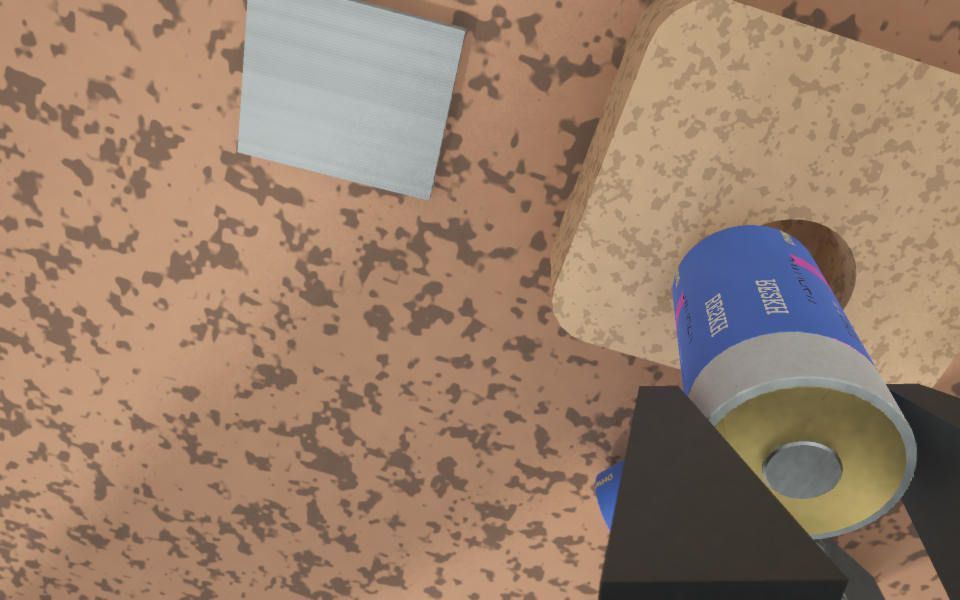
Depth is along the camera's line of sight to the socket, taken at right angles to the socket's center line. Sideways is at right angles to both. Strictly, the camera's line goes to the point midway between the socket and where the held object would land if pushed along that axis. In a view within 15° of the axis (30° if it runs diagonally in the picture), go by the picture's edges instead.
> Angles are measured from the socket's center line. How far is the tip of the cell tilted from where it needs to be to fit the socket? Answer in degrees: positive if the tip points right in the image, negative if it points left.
+5.2°
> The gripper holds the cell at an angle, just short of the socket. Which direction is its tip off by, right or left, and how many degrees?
Right, 5.2 degrees
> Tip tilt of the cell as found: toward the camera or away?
As found, the tip is tilted 4.8° away from the camera.
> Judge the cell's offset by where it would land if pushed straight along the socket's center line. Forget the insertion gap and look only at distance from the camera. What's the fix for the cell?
Move it away from the camera.
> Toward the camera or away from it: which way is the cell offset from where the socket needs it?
Toward
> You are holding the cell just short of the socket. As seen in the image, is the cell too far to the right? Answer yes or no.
No
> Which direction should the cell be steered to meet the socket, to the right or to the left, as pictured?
It should be steered to the right.
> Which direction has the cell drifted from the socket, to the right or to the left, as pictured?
It has drifted to the left.
